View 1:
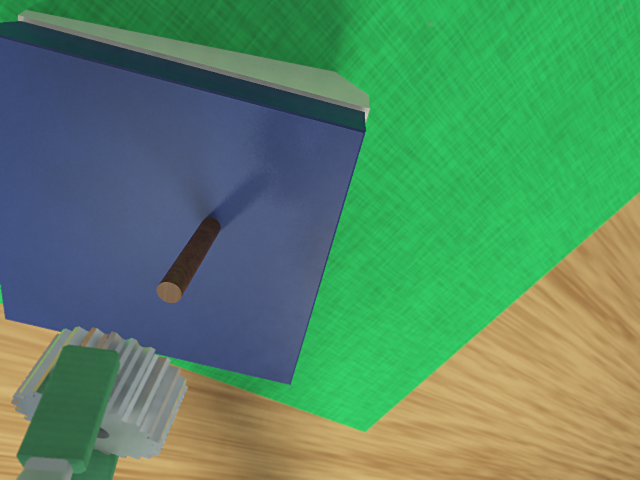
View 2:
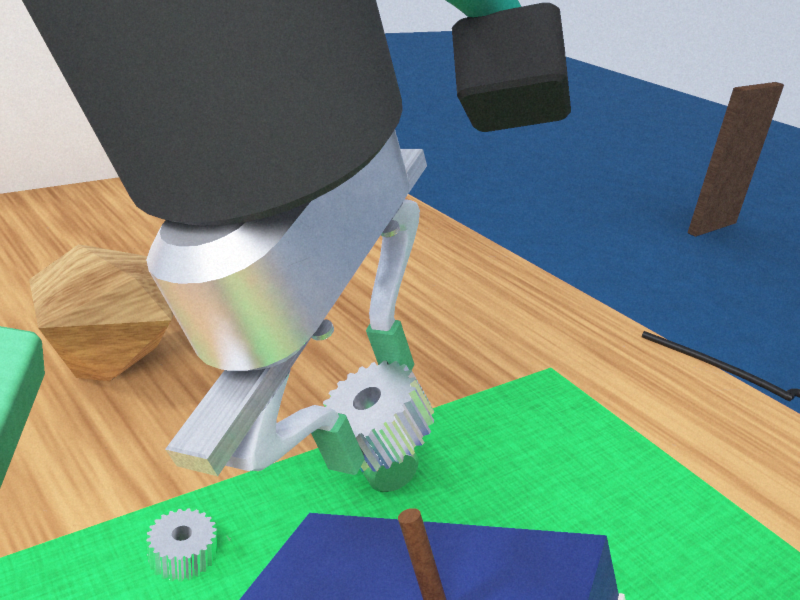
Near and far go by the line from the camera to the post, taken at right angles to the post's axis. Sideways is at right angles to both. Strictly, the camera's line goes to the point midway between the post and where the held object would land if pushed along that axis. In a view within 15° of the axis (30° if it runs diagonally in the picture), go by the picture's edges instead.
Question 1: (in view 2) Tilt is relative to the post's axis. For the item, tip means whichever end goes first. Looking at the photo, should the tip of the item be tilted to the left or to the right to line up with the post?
To the left.
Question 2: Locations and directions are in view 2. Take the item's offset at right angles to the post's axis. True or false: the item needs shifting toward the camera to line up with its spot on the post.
True
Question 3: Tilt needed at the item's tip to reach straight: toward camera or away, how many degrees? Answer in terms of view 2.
Toward, 13°
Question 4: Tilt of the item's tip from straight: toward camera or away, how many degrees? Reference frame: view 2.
Away, 13°
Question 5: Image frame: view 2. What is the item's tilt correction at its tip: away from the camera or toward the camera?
The tip needs 13° toward the camera.
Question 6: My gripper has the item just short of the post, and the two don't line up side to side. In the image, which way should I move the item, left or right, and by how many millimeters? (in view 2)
Left, 1 mm
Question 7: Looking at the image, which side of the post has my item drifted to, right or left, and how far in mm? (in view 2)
Right, 1 mm
